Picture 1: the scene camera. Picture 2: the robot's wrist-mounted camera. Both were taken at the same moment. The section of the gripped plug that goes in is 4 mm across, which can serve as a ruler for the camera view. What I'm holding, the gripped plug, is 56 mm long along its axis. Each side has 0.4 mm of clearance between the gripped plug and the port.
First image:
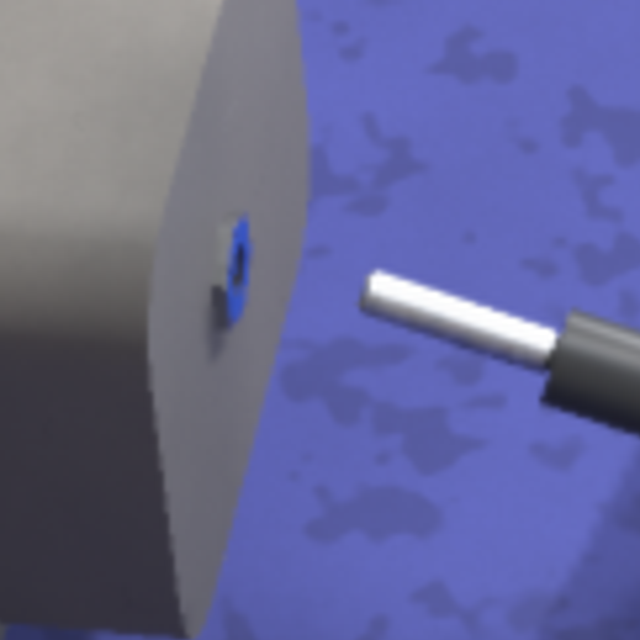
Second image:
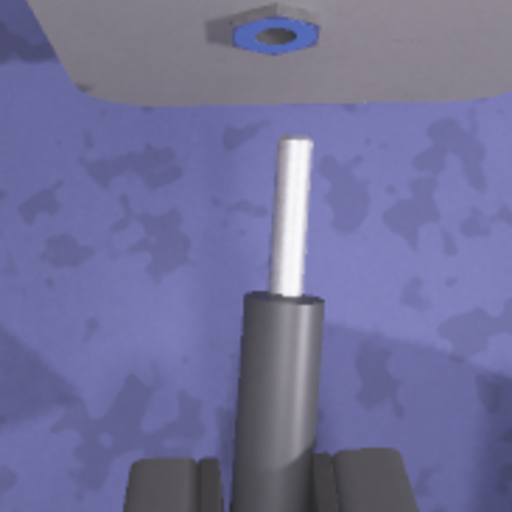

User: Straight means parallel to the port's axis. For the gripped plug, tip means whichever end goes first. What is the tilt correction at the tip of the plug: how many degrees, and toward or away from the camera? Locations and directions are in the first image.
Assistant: 8° away from the camera
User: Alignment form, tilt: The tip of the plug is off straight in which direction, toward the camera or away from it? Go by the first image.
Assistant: The tip is off straight by 8° toward the camera.
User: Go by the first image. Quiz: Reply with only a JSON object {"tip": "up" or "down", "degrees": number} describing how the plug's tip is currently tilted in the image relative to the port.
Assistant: {"tip": "up", "degrees": 14}
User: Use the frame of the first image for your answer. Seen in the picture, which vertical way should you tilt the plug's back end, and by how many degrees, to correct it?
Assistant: Up, 14°
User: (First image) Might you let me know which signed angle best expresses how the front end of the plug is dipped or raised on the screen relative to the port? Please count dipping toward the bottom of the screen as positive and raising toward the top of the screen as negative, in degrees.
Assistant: -14°
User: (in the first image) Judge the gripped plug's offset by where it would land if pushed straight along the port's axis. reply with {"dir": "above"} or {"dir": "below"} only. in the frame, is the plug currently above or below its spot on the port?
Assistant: {"dir": "below"}
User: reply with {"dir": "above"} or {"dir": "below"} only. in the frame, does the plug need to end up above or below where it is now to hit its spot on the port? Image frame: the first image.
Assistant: {"dir": "above"}
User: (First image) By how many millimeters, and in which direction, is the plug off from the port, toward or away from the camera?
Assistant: 4.0 mm away from the camera
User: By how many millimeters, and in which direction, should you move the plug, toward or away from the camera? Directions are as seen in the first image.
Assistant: 4.0 mm toward the camera
